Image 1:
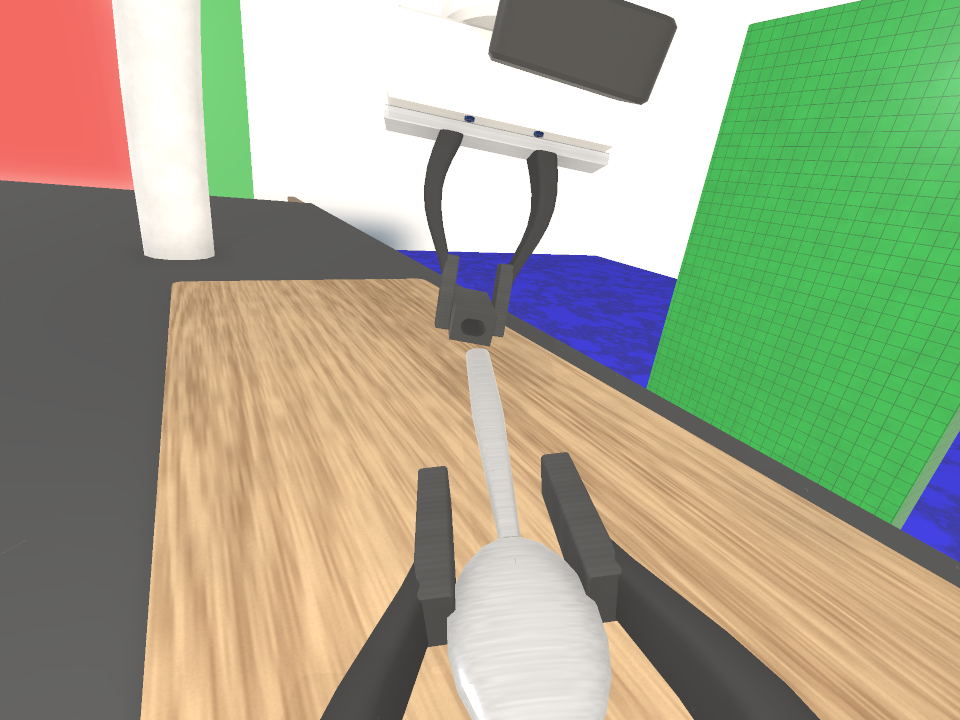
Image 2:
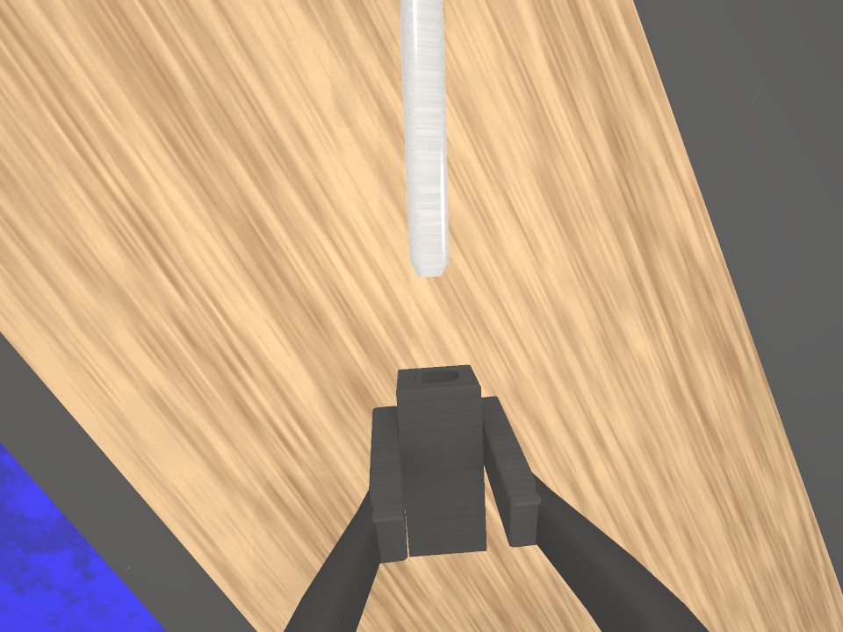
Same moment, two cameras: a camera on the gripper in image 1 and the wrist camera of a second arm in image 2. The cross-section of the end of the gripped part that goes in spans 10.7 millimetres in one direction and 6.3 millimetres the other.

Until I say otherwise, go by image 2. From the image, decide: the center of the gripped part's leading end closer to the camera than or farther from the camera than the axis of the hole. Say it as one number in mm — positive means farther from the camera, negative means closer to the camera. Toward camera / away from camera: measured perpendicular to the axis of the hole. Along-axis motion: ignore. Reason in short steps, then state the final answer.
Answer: Image 2: leading end at [429, 276], hole at [436, 376]
Image 1: leading end at [477, 352], hole at [473, 327]
Let g be the gap along the axis, d the offset away from image 2's camera, and s the offset to the right in image 2
s ≈ -0.1 mm
In image 2 it looks 26.7 mm out along the axis: 0.94 g + 0.34 d = 26.7
In image 1 it looks 11.2 mm out along the axis: 0.32 g + 0.82 d - 0.47 s = 11.2
Solving: g = 27.3 mm, d = 2.9 mm
Final answer: 2.9
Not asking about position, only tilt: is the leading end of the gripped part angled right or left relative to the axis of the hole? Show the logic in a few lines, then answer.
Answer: Leading end at [429, 276]
50 mm back along its center line: [423, 71]
If it were straight, that would be at [417, 71]
The difference has a component of 5.9 px right
At about 4.11 px/mm, that's 5.9 / 4.11 = 1.4 mm
Its rear end leans asin(1.4 / 50) = 2° that way, so its leading end points left
Final answer: Left
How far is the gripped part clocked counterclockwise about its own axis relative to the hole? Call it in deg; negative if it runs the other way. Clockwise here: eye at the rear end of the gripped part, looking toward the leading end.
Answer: 15
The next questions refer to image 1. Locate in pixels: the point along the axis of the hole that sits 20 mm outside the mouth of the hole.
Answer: [476, 341]
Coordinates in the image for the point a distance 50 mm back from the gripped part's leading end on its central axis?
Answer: [485, 403]
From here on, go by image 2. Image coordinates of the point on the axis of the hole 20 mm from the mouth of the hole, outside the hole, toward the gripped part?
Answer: [432, 304]
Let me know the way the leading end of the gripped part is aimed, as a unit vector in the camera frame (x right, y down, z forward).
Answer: [0.03, 0.98, 0.19]
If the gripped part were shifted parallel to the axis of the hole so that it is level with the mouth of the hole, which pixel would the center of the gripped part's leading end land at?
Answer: [435, 373]
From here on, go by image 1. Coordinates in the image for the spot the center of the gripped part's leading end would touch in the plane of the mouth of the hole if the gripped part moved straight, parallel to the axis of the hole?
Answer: [472, 332]
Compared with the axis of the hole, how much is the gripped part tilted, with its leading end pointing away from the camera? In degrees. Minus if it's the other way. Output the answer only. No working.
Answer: 1
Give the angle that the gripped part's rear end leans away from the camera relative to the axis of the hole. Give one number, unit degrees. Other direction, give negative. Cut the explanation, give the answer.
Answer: -1
